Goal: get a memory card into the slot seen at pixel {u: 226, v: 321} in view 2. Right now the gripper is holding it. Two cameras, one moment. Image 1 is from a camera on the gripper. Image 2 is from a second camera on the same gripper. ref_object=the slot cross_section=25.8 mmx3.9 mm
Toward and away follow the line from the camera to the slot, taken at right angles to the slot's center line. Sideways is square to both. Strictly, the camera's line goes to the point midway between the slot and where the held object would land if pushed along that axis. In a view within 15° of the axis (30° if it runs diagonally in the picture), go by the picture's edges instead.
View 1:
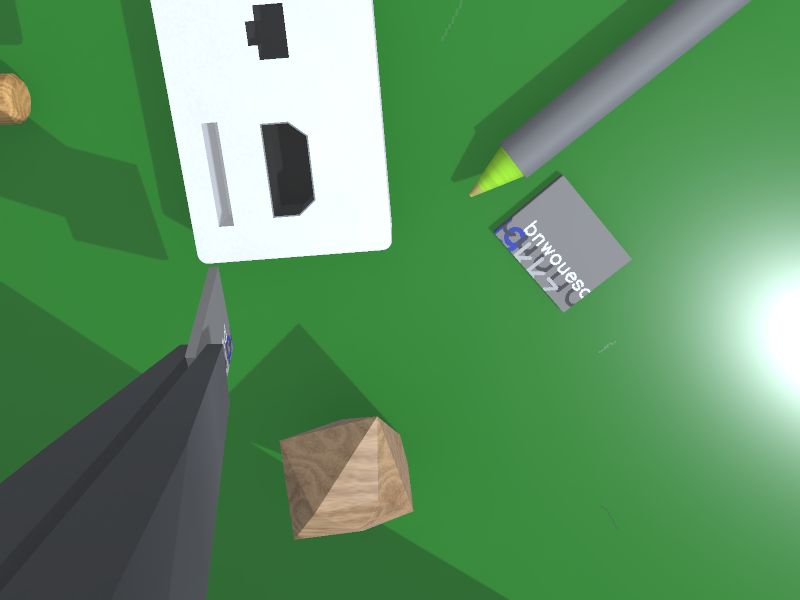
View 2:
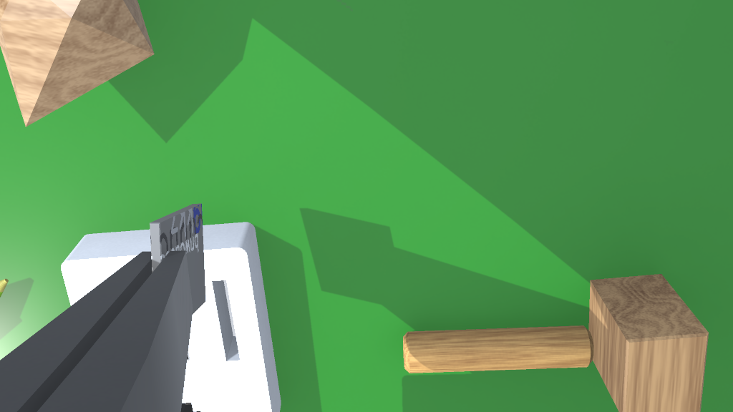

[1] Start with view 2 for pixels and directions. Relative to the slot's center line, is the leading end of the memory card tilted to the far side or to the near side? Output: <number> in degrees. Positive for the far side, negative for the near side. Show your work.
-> Leading end at (199, 252)
10 mm back along its center line: (188, 260)
If it were straight, that would be at (191, 272)
The difference has a component of 8.9 px to the near side
At about 3.82 px/mm, that's 8.9 / 3.82 = 2.3 mm
Its back end leans asin(2.3 / 10) = 13° that way, so its leading end points to the far side
Answer: +13
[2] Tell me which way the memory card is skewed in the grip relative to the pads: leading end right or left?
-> right
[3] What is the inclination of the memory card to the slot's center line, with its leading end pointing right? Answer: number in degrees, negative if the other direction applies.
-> +8
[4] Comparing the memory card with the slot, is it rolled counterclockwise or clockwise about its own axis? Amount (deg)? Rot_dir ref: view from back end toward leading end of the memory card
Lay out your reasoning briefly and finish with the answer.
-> Across its leading end, its midline runs from (197, 203) to (201, 301)
Matched to the slot, that would run from (194, 203) to (204, 300)
So it's rolled about 3° clockwise
Answer: clockwise, 3°
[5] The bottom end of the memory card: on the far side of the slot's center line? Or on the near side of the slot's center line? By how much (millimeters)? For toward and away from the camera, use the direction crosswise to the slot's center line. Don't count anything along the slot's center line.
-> near side, 26.2 mm
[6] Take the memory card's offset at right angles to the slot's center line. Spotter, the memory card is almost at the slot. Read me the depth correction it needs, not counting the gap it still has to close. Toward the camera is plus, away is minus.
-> -26.2 mm
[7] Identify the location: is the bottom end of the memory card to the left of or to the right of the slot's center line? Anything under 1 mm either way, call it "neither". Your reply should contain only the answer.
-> left
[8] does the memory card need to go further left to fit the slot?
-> no
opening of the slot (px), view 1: (218, 175)
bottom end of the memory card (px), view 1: (221, 307)
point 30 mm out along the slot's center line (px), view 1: (185, 203)
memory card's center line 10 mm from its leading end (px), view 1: (215, 333)
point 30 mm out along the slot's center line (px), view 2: (205, 388)
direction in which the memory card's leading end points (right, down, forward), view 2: [0.04, -0.12, 0.99]
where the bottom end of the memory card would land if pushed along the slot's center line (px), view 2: (211, 226)
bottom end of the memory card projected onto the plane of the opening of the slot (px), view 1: (234, 286)
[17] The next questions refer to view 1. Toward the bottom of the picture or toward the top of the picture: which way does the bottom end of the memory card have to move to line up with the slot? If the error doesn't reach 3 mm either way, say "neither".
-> up
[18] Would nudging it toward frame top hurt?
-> No
